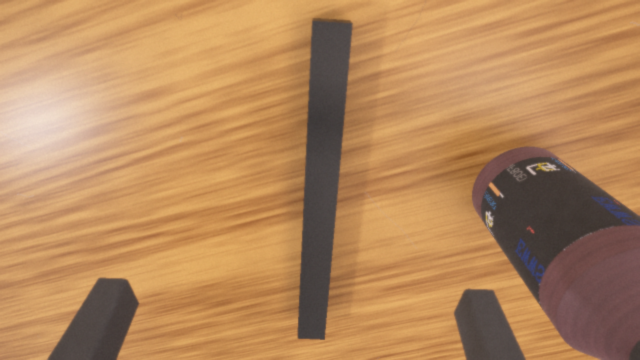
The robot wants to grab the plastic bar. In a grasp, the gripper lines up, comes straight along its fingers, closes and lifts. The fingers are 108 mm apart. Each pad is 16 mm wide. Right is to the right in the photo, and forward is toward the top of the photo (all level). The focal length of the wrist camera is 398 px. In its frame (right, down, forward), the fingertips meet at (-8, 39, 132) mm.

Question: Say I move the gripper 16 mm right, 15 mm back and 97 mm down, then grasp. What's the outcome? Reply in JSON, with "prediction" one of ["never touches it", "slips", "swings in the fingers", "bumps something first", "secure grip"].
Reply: {"prediction": "secure grip"}

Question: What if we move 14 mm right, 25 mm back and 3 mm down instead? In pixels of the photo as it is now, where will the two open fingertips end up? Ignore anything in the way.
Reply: (190, 341) and (485, 349)

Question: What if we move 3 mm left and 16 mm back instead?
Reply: (136, 327) and (444, 336)
